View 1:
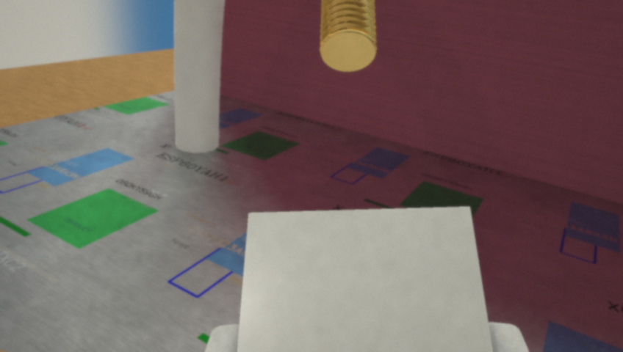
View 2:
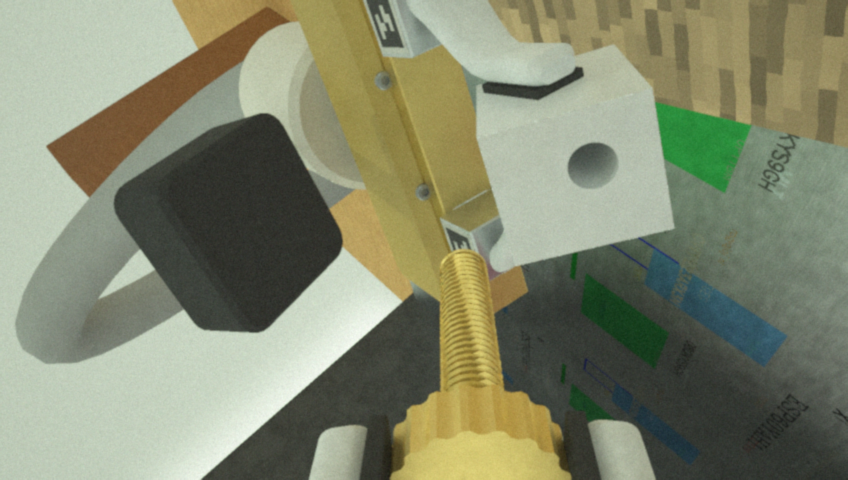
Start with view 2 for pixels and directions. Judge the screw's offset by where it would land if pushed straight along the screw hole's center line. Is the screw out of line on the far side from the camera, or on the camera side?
On the far side from the camera, 4.7 mm.

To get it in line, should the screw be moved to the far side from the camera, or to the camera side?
To the camera side, 4.7 mm.

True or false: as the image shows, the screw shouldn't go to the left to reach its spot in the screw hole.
True

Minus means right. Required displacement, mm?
-24.9 mm

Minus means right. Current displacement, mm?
24.9 mm

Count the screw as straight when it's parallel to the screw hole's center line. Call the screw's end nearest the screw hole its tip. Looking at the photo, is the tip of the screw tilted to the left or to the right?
To the left.

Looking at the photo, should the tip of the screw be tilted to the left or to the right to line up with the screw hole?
To the right.
